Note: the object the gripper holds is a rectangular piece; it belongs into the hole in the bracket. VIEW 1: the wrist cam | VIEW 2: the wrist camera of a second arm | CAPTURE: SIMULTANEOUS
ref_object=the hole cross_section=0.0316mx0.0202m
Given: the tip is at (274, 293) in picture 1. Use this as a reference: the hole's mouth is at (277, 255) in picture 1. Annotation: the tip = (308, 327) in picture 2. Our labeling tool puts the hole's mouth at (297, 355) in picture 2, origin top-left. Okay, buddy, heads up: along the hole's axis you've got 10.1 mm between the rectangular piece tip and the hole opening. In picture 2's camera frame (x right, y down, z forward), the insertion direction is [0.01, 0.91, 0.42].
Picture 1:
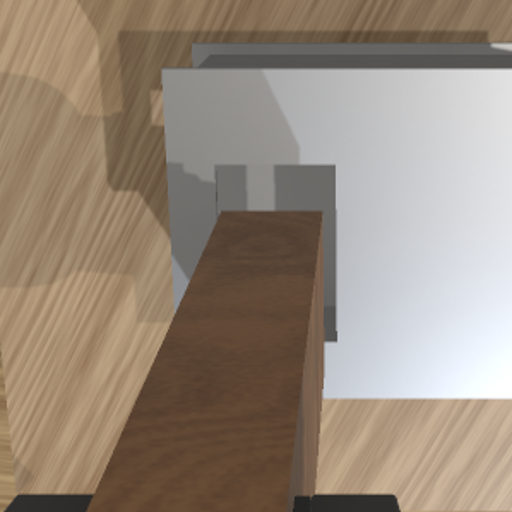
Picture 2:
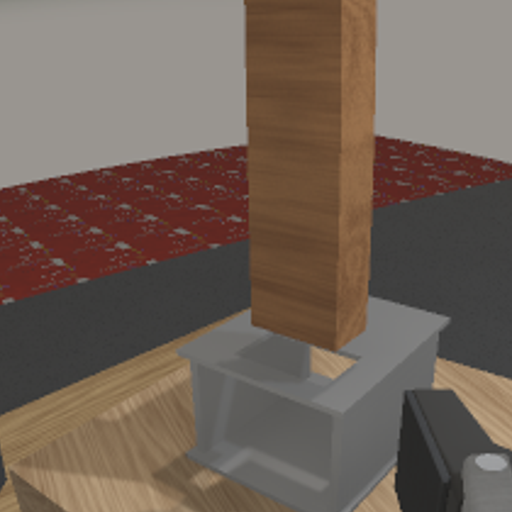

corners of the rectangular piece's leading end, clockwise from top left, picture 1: (221, 211), (322, 211), (324, 371), (227, 371)
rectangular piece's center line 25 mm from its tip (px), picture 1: (262, 343)
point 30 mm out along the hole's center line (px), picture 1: (264, 309)
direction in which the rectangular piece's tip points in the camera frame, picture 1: [0.00, -0.34, 0.94]
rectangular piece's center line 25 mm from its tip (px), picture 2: (309, 242)
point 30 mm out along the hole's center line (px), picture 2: (298, 258)
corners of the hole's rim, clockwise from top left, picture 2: (233, 354), (274, 329), (362, 357), (324, 386)
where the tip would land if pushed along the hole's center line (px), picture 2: (308, 359)
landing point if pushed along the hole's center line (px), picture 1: (277, 275)

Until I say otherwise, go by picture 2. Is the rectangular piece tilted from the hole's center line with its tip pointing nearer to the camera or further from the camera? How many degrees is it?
0°

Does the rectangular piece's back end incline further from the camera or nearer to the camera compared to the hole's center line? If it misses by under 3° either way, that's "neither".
neither

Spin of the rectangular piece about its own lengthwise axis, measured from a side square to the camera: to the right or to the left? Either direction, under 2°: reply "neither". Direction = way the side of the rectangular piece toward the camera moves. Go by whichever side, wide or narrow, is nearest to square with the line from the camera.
left

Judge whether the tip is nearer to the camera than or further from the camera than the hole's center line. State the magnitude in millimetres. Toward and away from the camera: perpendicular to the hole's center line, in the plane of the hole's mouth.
2.0 mm nearer

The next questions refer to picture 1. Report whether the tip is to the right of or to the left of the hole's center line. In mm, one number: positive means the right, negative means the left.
0.9
